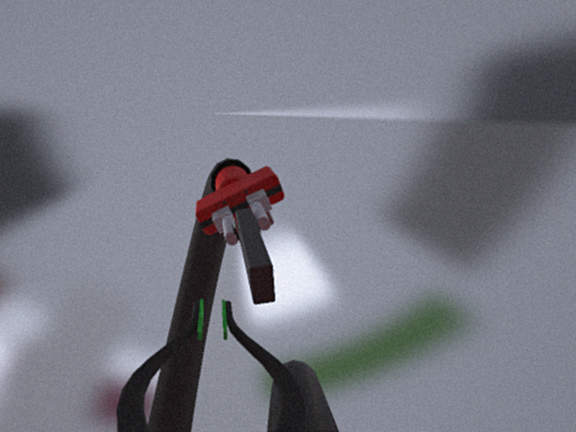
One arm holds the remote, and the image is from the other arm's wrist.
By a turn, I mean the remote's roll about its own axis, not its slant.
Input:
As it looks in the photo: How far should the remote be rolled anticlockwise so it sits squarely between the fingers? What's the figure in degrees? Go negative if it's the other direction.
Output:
18

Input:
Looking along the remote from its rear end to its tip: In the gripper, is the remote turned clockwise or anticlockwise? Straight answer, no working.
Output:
Anticlockwise

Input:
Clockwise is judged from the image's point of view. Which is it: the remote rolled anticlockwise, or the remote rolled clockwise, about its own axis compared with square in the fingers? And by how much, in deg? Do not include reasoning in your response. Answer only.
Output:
Clockwise, 18 deg

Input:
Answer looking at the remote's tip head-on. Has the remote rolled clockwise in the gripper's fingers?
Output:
Yes
